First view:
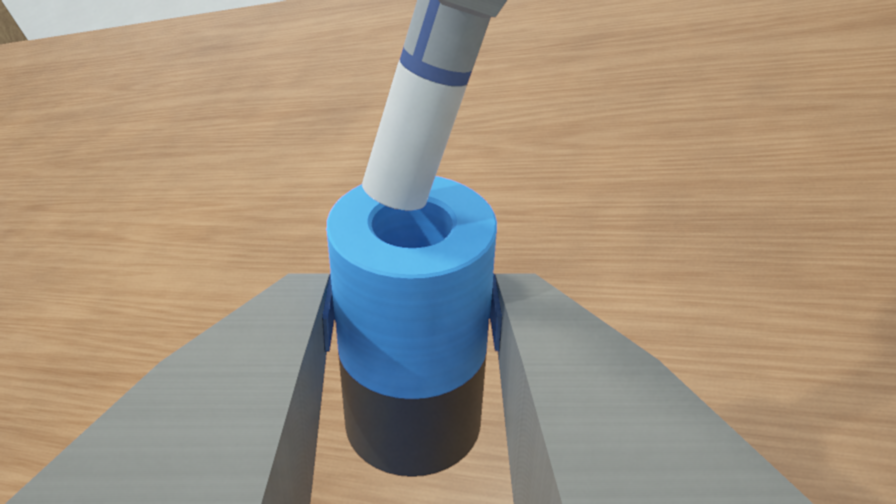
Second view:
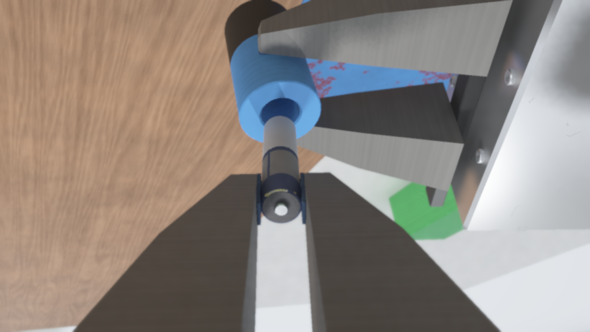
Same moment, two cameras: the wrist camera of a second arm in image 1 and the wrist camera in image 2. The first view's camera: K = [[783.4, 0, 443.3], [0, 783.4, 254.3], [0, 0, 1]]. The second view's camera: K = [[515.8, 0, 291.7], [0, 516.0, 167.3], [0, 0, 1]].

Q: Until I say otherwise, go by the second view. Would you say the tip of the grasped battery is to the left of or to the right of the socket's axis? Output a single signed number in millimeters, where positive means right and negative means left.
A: -1.6

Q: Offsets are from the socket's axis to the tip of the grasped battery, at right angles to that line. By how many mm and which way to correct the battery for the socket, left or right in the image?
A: 1.6 mm right

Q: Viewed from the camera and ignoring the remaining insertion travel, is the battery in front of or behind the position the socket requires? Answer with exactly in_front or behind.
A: behind

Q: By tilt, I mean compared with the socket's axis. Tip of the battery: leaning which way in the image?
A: Right

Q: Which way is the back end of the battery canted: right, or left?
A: It's canted left.

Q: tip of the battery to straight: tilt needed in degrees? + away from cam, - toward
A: -18.3°

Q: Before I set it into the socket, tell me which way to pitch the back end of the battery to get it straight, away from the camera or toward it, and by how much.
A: Away from the camera by 18.3°

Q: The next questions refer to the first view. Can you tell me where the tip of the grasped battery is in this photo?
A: (393, 194)

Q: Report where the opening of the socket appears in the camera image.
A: (412, 220)

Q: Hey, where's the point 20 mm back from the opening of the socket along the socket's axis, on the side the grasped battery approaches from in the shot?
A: (411, 109)

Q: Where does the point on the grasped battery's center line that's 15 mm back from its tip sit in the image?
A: (422, 107)

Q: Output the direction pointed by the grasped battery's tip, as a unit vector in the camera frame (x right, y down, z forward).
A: [-0.31, 0.82, 0.48]

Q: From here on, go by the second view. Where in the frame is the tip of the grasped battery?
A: (279, 130)

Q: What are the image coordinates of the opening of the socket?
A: (280, 114)

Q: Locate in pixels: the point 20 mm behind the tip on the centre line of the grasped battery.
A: (280, 160)

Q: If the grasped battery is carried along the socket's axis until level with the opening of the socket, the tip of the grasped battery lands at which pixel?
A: (277, 121)

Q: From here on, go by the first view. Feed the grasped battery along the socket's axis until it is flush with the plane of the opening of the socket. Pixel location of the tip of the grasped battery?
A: (394, 216)

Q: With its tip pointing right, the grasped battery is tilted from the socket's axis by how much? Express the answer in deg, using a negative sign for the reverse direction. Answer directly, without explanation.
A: -17.2

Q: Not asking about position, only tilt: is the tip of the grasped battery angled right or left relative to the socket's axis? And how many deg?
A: 17.2° left

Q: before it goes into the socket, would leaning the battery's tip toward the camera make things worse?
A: yes
